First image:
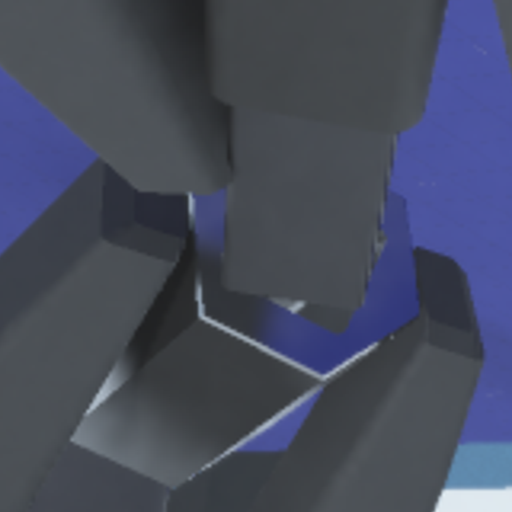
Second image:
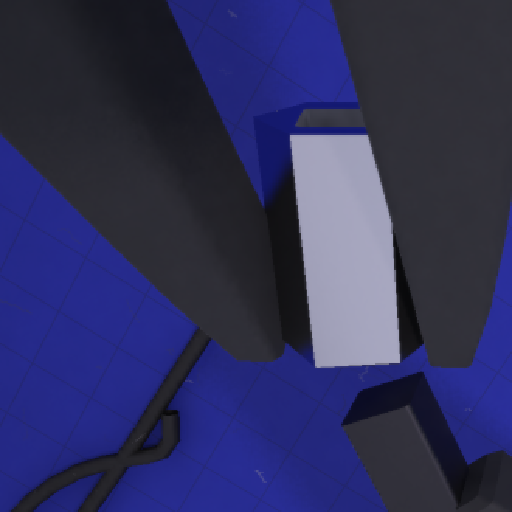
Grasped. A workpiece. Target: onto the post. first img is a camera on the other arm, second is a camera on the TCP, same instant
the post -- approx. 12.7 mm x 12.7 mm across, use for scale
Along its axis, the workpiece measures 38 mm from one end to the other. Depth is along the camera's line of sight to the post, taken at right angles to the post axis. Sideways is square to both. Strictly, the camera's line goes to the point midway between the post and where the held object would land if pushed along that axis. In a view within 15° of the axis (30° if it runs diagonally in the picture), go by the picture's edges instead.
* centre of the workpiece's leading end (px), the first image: (309, 253)
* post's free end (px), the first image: (306, 240)
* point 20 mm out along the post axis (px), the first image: (296, 325)
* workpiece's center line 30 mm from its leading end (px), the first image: (193, 351)
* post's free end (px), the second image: (383, 397)
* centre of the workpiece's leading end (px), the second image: (362, 336)
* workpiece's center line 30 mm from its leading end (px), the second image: (348, 168)
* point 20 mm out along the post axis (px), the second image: (332, 298)
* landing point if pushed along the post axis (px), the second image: (388, 387)
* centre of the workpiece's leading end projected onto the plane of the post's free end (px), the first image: (315, 204)
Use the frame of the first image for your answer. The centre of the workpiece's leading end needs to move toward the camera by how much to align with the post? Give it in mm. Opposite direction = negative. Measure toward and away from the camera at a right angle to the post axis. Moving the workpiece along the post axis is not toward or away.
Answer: +3.8
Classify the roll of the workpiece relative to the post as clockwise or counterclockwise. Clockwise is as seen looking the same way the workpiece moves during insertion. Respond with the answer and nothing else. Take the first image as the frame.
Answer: counterclockwise
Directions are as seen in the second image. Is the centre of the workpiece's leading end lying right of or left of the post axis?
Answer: right
